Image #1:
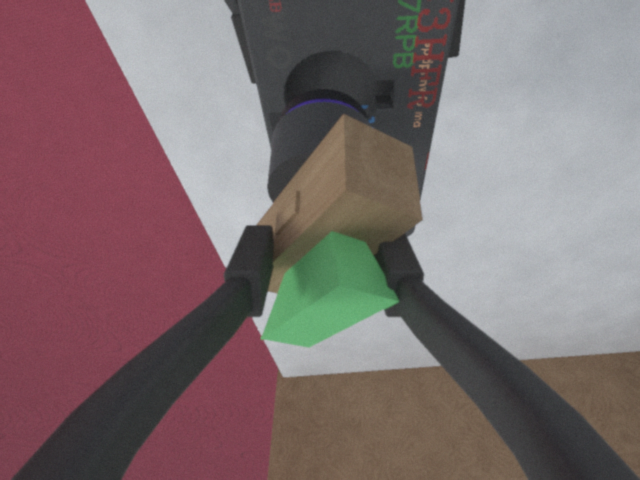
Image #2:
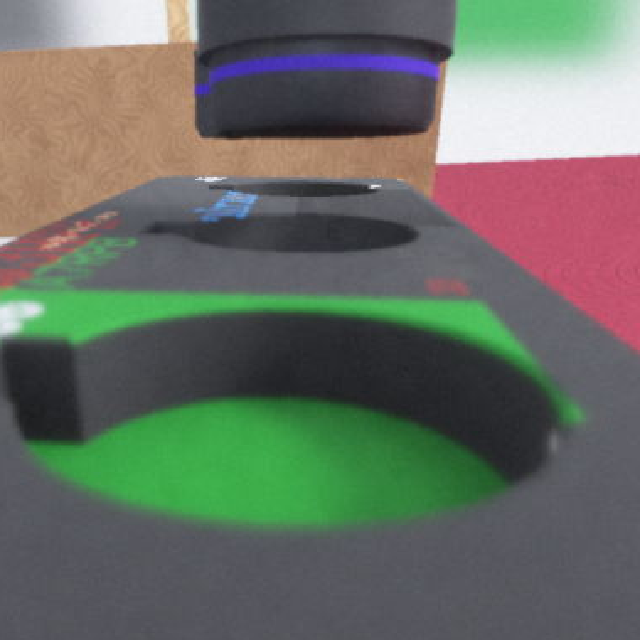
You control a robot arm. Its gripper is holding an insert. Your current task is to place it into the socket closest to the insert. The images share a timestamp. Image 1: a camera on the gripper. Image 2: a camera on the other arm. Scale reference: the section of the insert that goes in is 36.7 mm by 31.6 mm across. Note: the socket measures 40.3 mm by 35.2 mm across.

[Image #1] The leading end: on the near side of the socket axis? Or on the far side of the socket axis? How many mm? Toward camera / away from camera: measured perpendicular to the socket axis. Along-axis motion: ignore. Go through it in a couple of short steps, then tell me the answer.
Image #1: leading end at [323, 124], socket at [331, 98]
Image #2: leading end at [320, 133], socket at [296, 229]
Let g be the gap along the axis, d the offset away from image #1's camera, and s the offset to the right in image #1
s ≈ -2.6 mm
In image #1 it looks 8.9 mm out along the axis: 0.55 g + 0.84 d + 0.01 s = 8.9
In image #2 it looks 13.5 mm out along the axis: 0.99 g + 0.16 d + 0.02 s = 13.5
Solving: g = 13.4 mm, d = 1.9 mm
Answer: Far side, 1.9 mm
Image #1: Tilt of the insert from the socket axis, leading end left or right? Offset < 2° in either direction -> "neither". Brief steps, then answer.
Leading end at [323, 124]
50 mm back along its center line: [322, 245]
If it were straight, that would be at [318, 236]
The difference has a component of 3.6 px right
At about 3.53 px/mm, that's 3.6 / 3.53 = 1.0 mm
Its tail end leans asin(1.0 / 50) = 1° that way, so its leading end points left
Answer: neither
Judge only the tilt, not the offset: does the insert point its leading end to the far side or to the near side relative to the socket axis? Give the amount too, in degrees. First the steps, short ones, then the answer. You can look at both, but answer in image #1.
If it were straight, the insert would be seen about 37° from end-on
It's seen about 42° from end-on
Its tail end leans 42 - 37 = 5° to the far side, so its leading end points to the near side
Answer: Near side, 5°
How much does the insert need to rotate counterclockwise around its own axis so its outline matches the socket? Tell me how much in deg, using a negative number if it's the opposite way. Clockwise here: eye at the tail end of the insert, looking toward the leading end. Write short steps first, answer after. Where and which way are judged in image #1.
Across its leading end, its midline runs from [279, 104] to [363, 143]
Matched to the socket, that would run from [275, 127] to [373, 122]
So it's rolled about 34° clockwise
Answer: 34
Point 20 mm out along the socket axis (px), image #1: [331, 132]
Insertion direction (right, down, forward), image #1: [0.03, -0.80, 0.60]
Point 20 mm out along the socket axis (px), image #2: [302, 82]
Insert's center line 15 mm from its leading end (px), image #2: [324, 15]
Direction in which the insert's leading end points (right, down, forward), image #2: [0.00, 0.95, 0.32]
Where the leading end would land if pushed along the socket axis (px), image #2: [315, 228]
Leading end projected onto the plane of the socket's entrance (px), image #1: [324, 102]
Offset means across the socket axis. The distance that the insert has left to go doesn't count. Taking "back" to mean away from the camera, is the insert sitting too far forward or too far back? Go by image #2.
too far back
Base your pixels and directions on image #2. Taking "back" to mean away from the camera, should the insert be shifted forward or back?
forward
